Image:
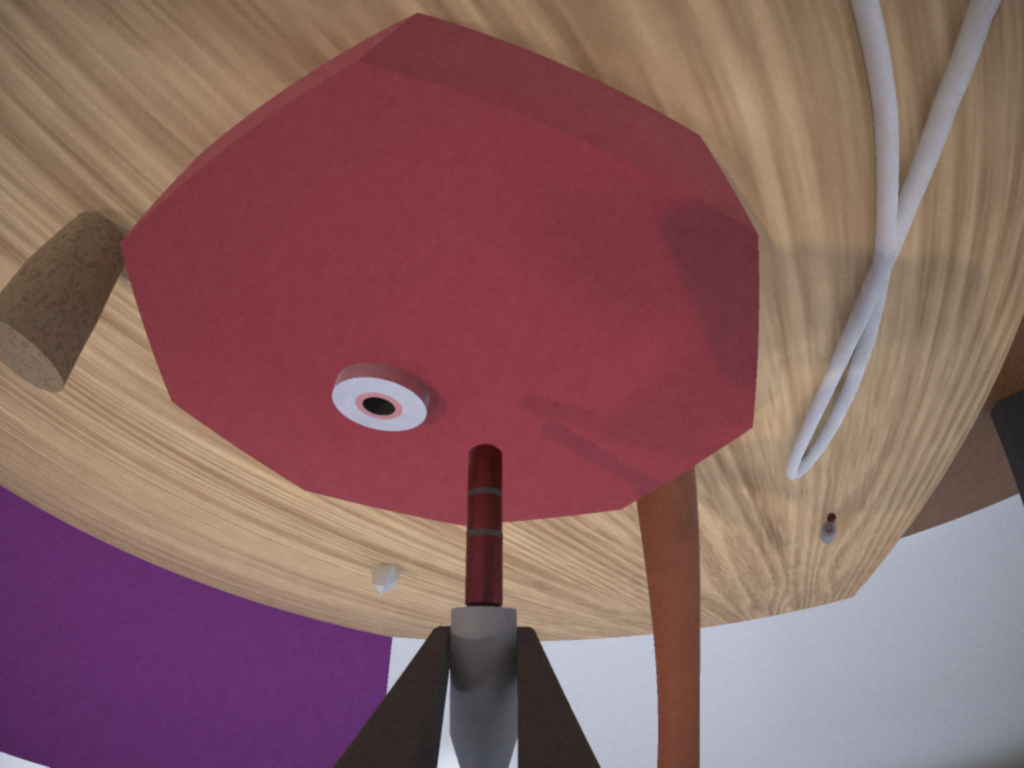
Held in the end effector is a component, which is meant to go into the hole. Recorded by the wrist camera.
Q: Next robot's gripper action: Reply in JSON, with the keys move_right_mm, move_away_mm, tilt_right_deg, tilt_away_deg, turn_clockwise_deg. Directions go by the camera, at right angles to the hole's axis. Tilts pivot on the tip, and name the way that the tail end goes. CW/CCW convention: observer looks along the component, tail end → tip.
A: {"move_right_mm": -22.2, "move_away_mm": 6.7, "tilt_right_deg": -4, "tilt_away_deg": -1, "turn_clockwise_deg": 0}

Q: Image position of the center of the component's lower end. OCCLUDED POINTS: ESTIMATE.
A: (485, 448)

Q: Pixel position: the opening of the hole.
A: (378, 406)

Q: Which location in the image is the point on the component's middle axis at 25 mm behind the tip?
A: (484, 581)

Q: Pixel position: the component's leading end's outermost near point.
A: (487, 443)

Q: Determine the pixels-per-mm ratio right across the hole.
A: 4.7

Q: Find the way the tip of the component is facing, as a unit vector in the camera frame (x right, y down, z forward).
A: [-0.01, -0.84, 0.54]

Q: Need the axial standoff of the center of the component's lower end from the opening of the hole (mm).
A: 9.4 mm

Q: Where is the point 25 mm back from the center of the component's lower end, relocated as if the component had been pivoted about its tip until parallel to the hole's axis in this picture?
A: (475, 579)

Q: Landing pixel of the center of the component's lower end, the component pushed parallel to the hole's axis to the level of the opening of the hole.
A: (489, 407)
